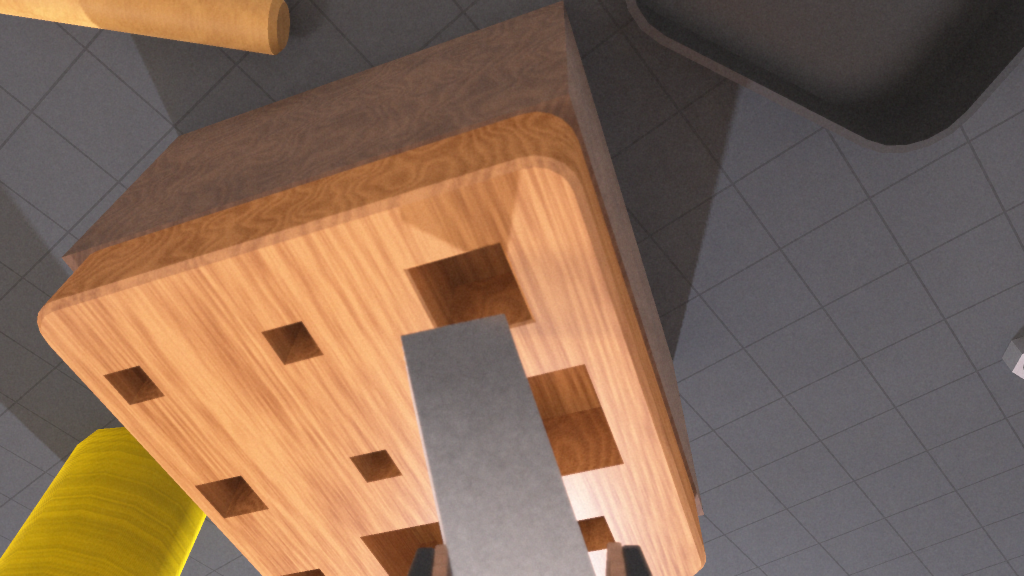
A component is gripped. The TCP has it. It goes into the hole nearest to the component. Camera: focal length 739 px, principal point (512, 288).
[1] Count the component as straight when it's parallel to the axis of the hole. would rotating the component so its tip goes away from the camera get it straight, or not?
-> yes

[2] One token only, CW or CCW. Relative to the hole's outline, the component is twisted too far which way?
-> CW

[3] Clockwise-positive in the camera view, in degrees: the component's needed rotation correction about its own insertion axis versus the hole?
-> -18°

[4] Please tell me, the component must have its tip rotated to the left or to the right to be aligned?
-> To the right.

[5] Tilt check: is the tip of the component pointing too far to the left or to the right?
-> left

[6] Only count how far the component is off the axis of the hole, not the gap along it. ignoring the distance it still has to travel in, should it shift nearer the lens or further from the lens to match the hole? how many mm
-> nearer the lens, 4 mm

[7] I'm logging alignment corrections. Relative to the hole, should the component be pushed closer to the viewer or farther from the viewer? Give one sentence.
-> It should be pushed closer to the viewer.

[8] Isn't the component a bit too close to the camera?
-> No

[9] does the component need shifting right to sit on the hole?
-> yes

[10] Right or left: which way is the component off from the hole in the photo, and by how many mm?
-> Left, 1 mm
